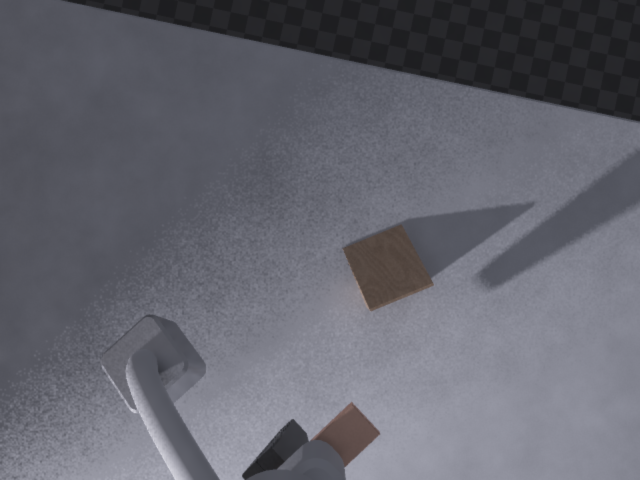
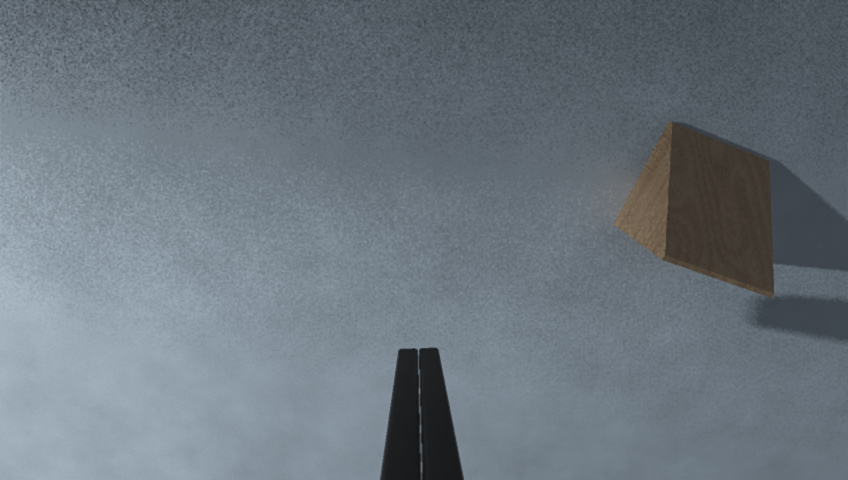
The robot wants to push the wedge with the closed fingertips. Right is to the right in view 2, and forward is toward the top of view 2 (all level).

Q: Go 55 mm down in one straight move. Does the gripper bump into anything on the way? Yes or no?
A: No
